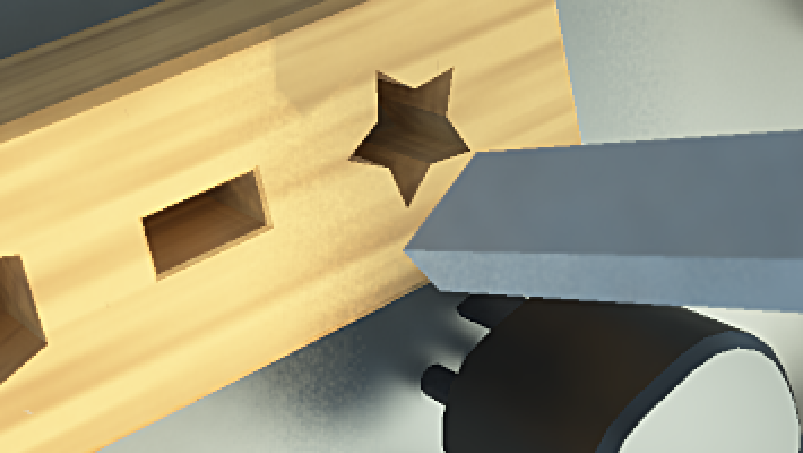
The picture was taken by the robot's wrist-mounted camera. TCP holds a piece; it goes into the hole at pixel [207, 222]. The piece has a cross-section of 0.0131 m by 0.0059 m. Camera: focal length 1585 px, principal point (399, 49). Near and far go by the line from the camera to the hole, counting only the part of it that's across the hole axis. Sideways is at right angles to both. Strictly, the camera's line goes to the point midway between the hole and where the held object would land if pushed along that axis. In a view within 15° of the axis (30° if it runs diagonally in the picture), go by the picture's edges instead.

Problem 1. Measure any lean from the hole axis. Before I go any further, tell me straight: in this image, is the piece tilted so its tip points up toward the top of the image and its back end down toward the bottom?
No

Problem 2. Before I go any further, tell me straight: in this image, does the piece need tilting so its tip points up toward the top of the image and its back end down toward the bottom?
Yes

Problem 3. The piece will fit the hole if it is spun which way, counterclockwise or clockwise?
clockwise

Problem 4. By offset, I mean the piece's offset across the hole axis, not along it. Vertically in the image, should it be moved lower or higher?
Lower

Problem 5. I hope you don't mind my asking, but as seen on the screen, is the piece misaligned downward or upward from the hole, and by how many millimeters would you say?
Upward, 10.4 mm

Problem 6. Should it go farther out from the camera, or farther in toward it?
Farther in toward the camera, 11.5 mm.

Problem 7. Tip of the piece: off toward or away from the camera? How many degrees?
Away, 7°

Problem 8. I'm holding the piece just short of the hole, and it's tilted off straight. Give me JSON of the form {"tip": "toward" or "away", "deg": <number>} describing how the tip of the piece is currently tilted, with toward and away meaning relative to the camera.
{"tip": "away", "deg": 7}

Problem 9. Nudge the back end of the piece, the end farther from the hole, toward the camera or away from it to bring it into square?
Away from it
